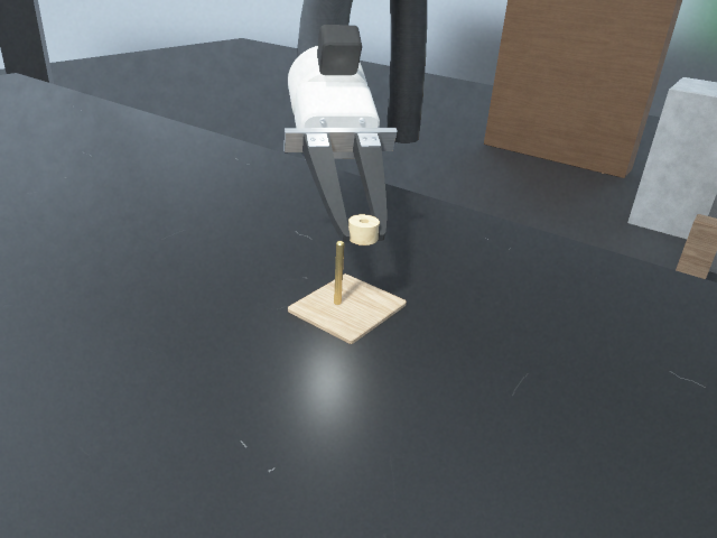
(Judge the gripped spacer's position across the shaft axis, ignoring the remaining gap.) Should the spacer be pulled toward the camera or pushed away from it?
pushed
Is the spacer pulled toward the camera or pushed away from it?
pulled
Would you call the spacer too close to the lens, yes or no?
Yes
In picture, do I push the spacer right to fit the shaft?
No
